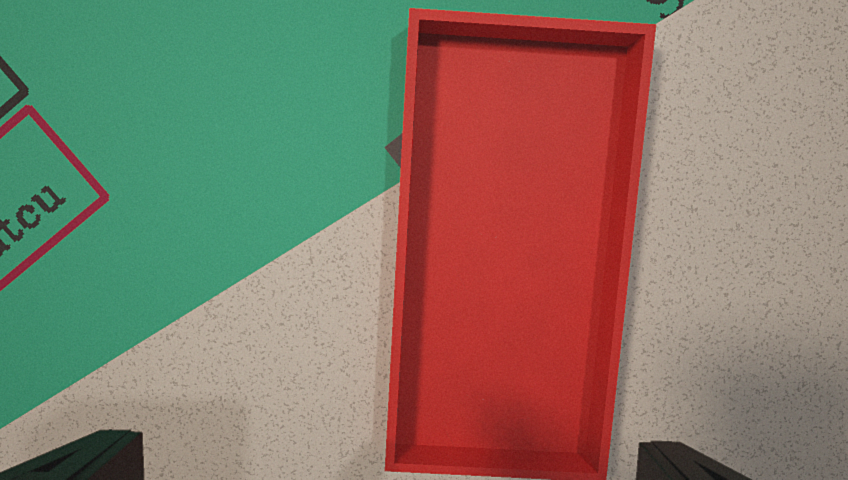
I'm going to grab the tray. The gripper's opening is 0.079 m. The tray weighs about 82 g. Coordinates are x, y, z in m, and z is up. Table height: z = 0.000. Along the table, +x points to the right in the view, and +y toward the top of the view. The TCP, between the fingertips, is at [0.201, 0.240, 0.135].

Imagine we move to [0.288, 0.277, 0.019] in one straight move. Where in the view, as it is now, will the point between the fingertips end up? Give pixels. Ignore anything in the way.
[619, 215]

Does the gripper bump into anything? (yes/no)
no
